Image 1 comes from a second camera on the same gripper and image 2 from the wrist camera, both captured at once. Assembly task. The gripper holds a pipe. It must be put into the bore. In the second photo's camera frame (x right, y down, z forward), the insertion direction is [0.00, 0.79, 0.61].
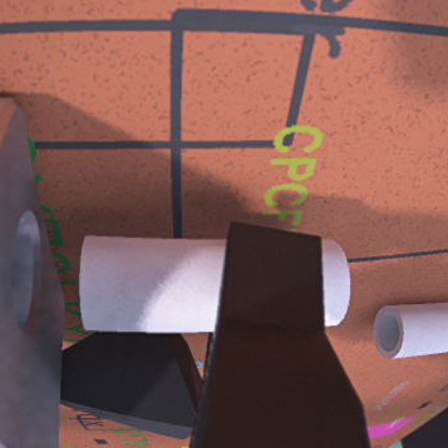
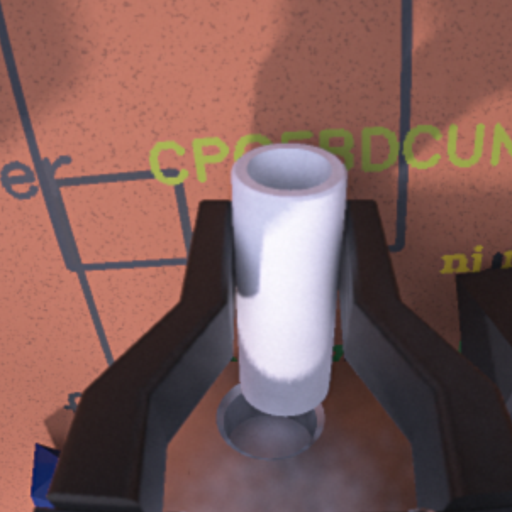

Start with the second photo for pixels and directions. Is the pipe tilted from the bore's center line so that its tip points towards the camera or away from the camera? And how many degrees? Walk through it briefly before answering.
Tip at [284, 381]
50 mm back along its center line: [288, 230]
If it were straight, that would be at [288, 230]
The difference has a component of 0.0 px away from the camera
At about 2.6 px/mm, that's 0.0 / 2.6 = 0.0 mm
Its back end leans asin(0.0 / 50) = 0° that way
=> 0°
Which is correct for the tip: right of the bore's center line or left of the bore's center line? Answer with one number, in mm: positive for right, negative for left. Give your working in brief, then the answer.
Tip at [284, 381], bore at [270, 416]
Gap along the axis ≈ 14.6 mm
Pushed straight in, it lands at [283, 414]
Its miss has a component of 13.4 px right
Scale that way ≈ 3.49 px/mm
Offset = 13.4 / 3.49 = 3.8 mm
=> 3.8
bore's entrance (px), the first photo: [28, 273]
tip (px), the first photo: [86, 283]
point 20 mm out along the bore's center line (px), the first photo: [106, 277]
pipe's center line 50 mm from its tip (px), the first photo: [277, 284]
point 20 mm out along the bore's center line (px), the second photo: [270, 369]
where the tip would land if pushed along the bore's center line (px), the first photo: [31, 279]
